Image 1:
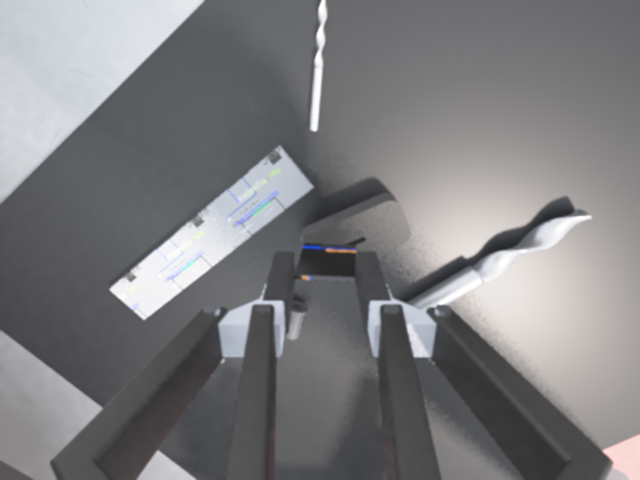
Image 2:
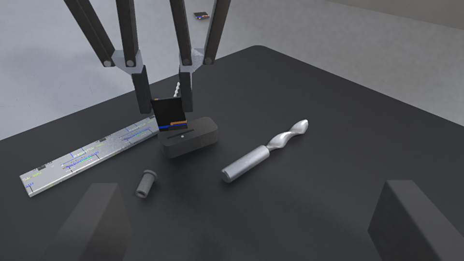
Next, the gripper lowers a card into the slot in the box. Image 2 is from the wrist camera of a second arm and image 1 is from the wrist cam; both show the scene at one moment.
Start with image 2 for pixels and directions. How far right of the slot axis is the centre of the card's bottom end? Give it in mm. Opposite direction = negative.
-5.2

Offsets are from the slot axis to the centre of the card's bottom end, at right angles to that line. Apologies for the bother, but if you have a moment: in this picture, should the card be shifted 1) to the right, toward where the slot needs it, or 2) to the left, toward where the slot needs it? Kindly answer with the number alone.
1

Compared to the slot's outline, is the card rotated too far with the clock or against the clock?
with

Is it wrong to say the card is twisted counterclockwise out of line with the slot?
Yes

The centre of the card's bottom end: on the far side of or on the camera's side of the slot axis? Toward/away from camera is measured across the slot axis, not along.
Far side

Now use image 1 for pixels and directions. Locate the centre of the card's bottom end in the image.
[330, 245]

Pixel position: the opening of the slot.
[341, 248]

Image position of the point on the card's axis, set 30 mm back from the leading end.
[324, 276]

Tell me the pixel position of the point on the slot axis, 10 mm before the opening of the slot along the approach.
[342, 257]

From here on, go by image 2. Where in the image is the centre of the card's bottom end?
[173, 129]

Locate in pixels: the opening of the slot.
[180, 134]

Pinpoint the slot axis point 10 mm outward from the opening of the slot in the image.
[179, 124]

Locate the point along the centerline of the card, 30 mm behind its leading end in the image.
[166, 100]

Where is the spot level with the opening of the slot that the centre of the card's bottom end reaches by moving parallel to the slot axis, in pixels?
[174, 132]

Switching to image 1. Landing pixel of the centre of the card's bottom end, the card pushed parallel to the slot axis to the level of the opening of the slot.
[329, 243]

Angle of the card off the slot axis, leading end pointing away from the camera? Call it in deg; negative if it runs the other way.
0

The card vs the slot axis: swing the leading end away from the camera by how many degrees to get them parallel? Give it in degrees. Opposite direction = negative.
0
